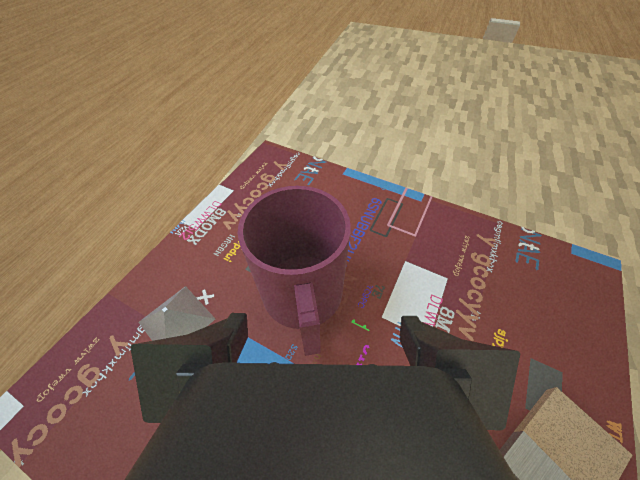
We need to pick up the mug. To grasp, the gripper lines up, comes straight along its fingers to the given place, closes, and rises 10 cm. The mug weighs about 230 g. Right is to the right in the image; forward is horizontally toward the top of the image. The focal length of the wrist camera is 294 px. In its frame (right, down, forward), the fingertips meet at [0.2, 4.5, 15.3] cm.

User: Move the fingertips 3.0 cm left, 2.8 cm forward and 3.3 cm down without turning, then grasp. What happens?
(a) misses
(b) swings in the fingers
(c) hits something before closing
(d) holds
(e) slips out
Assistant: d
